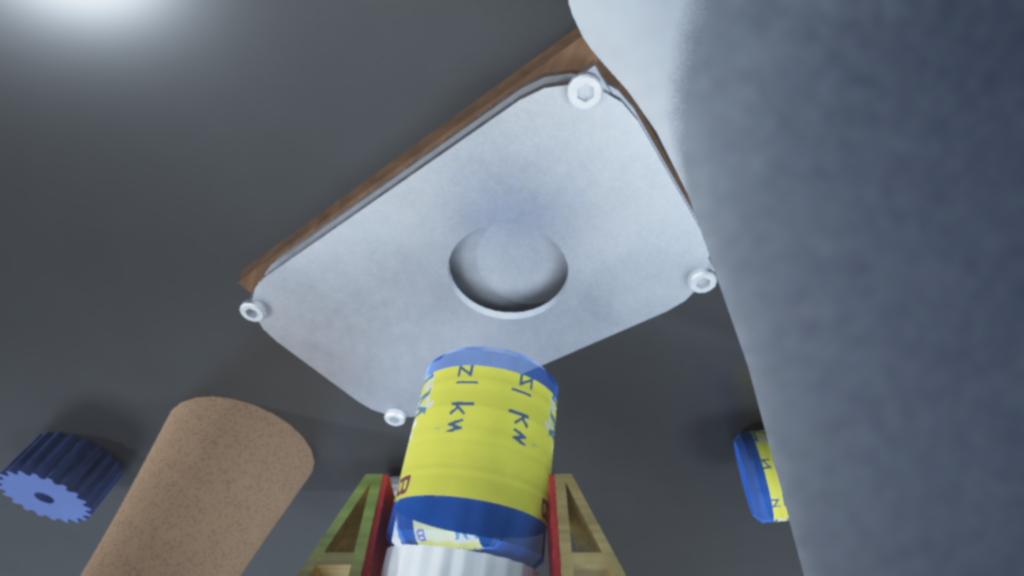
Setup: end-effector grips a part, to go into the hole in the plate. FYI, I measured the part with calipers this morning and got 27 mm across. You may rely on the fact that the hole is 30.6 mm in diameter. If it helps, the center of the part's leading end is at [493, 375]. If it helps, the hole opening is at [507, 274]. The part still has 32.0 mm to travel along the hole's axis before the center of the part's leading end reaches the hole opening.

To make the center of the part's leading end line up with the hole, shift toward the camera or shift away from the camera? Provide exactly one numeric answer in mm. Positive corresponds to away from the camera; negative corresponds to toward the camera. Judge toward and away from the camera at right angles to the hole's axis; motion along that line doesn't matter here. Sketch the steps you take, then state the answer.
Leading end at [493, 375], hole at [507, 274]
Gap along the axis ≈ 32.0 mm
Pushed straight in, it lands at [503, 278]
Its miss has a component of 4.5 px away from the camera
Scale that way ≈ 3.08 px/mm
Offset = 4.5 / 3.08 = 1.5 mm
Answer: -1.5
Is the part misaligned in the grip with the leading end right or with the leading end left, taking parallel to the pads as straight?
Right
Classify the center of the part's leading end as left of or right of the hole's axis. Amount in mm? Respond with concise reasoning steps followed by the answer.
Leading end at [493, 375], hole at [507, 274]
Gap along the axis ≈ 32.0 mm
Pushed straight in, it lands at [503, 278]
Its miss has a component of 4.0 px left
Scale that way ≈ 3.94 px/mm
Offset = 4.0 / 3.94 = 1.0 mm
Answer: 1.0 mm left
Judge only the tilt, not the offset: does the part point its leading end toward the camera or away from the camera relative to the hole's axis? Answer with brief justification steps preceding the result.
If it were straight, the part would be seen about 49° from end-on
It's seen about 63° from end-on
Its tail end leans 63 - 49 = 14° away from the camera, so its leading end points toward the camera
Answer: Toward
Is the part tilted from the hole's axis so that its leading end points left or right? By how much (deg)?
3° right
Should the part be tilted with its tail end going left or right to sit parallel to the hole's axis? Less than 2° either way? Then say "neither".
Right
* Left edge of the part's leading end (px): [438, 367]
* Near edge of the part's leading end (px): [495, 347]
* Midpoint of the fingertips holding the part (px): [470, 490]
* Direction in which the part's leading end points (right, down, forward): [0.13, -0.80, 0.59]
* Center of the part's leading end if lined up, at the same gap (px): [498, 370]
